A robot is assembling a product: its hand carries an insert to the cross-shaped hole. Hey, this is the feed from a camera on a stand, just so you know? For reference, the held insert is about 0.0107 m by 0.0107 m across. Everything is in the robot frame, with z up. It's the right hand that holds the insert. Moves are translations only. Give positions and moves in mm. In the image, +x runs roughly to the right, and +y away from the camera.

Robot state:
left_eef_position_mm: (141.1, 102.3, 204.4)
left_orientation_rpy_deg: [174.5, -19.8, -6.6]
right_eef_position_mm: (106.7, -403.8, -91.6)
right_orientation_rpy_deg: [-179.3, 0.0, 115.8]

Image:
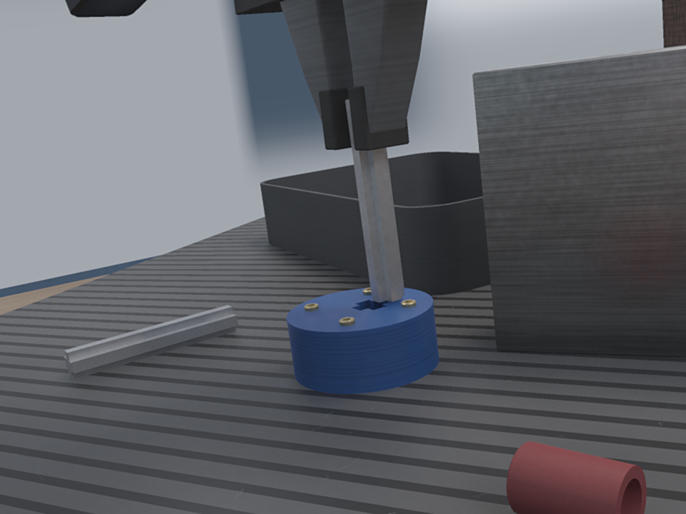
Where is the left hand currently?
(141.1, 102.3, 204.4)
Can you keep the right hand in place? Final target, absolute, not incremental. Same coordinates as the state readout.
(106.7, -403.8, -91.6)
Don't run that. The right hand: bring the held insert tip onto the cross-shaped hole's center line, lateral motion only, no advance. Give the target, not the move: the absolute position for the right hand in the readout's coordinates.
(100.2, -405.3, -91.6)
